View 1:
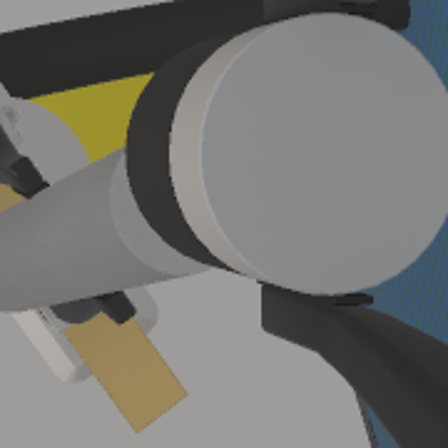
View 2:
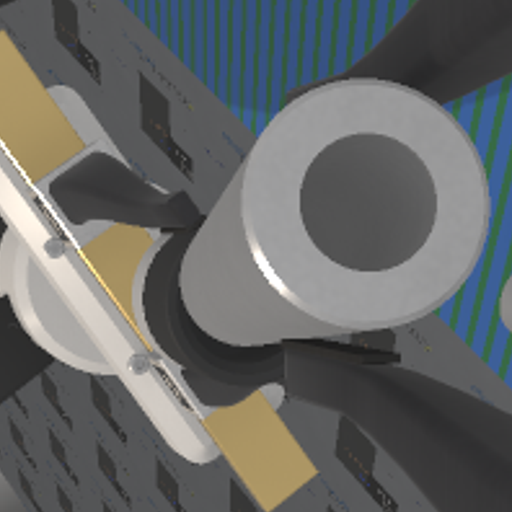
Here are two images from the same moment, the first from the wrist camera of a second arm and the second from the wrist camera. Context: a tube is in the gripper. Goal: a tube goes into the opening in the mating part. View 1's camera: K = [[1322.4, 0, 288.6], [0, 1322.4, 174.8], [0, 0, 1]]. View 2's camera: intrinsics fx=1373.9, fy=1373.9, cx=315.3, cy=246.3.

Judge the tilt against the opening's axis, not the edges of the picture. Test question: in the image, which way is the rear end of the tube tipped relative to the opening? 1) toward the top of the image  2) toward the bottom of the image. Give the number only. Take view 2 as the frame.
1

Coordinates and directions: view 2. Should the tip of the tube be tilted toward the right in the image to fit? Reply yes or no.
no

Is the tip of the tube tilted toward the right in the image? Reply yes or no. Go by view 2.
yes

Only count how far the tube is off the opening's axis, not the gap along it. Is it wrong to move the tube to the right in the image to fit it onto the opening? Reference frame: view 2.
No

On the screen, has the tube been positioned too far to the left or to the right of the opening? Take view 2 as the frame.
It has been positioned too far to the left.

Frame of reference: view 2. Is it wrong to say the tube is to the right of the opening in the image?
Yes

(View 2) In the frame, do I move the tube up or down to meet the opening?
down

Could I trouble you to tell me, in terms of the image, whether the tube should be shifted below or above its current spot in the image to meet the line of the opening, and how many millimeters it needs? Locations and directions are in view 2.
Below, 4 mm

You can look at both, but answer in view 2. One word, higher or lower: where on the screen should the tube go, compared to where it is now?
lower
